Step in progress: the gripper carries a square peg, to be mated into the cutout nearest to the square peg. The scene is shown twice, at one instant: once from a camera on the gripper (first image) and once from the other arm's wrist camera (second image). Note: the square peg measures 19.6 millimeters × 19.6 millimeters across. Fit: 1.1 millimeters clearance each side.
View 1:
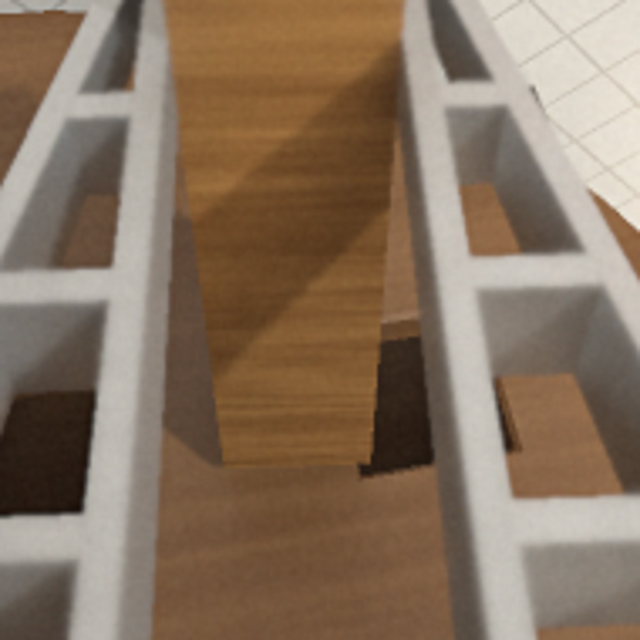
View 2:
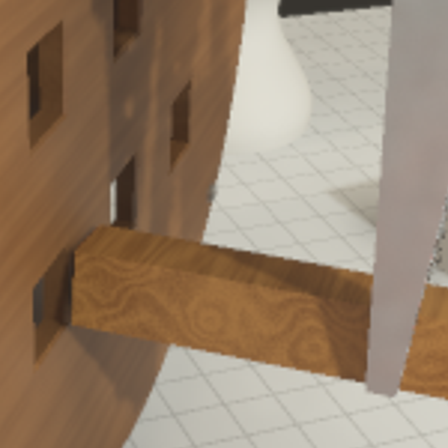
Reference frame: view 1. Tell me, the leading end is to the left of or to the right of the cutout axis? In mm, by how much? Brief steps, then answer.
Leading end at (295, 398), cutout at (419, 385)
Gap along the axis ≈ 1.9 mm
Pushed straight in, it lands at (295, 404)
Its miss has a component of 122.7 px to the left
Scale that way ≈ 7.06 px/mm
Offset = 122.7 / 7.06 = 17.4 mm
=> Left, 17.4 mm
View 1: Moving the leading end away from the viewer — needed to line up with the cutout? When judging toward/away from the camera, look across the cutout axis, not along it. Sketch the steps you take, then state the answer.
View 1: leading end at (295, 398), cutout at (419, 385)
View 2: leading end at (84, 273), cutout at (51, 307)
Let g be the gap along the axis, d the offset away from view 1's camera, and s the offset to the right in view 1
s ≈ -17.4 mm
In view 1 it looks -4.6 mm out along the axis: 0.46 g + 0.88 d + 0.1 s = -4.6
In view 2 it looks 6.4 mm out along the axis: 0.95 g + 0.1 d - 0.29 s = 6.4
Solving: g = 1.9 mm, d = -4.2 mm
=> Yes
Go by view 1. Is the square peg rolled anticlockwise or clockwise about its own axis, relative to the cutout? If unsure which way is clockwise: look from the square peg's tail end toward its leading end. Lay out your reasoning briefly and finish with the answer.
Across its leading end, its midline runs from (230, 400) to (360, 396)
Matched to the cutout, that would run from (230, 408) to (359, 387)
So it's rolled about 8° clockwise
=> Clockwise
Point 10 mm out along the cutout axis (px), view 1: (424, 350)
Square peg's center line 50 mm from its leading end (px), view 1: (289, 183)
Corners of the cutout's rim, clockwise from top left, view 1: (330, 328), (472, 306), (515, 446), (360, 473)
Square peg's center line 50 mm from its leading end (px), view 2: (278, 310)
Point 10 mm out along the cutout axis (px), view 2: (90, 315)
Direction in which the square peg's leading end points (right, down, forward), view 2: [-0.95, -0.21, 0.22]
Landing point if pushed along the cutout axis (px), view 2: (76, 272)
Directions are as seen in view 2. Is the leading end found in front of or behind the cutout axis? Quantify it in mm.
Behind, 15.1 mm
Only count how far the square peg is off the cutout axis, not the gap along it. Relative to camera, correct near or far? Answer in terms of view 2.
Near
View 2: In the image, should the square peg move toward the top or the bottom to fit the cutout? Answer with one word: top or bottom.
bottom
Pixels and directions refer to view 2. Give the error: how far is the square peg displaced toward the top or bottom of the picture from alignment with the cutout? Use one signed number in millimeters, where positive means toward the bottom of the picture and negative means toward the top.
-9.6 mm
